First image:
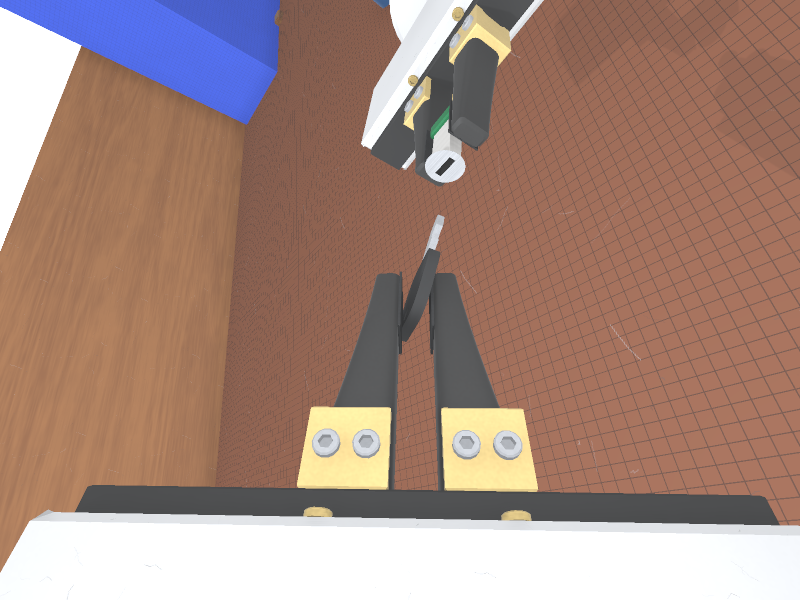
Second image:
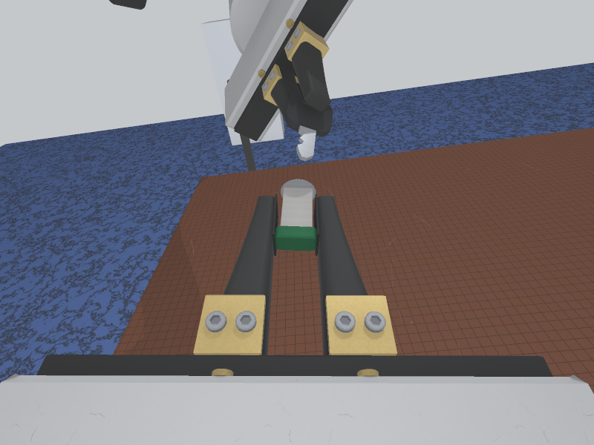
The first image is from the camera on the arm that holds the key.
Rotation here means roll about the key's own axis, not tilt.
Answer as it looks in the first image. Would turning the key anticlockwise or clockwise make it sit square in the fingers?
Anticlockwise
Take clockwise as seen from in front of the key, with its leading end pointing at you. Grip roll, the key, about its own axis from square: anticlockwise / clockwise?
Anticlockwise
